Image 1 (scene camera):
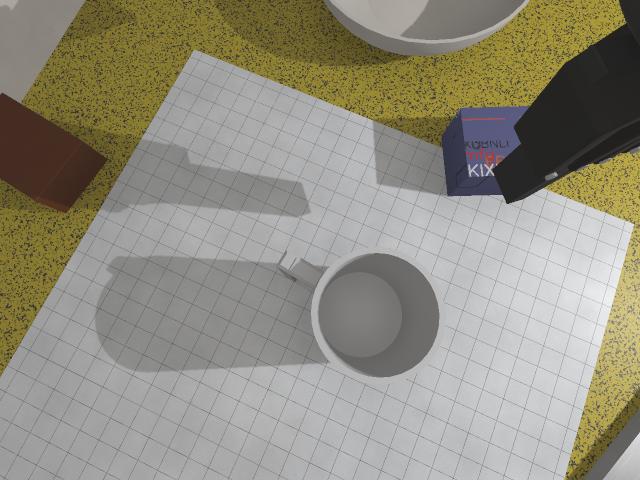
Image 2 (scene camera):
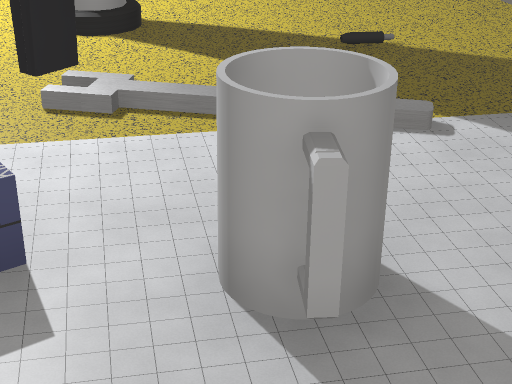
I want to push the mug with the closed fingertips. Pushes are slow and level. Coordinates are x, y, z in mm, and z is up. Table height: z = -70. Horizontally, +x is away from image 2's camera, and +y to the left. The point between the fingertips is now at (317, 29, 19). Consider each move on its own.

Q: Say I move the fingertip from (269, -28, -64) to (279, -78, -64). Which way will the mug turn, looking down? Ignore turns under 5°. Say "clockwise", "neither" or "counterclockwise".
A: counterclockwise

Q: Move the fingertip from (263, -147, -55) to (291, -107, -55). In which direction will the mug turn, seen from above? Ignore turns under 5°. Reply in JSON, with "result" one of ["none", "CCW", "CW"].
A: {"result": "CCW"}

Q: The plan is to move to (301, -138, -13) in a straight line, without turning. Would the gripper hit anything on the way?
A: Yes.

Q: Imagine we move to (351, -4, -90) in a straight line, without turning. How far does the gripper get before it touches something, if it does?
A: About 97 mm
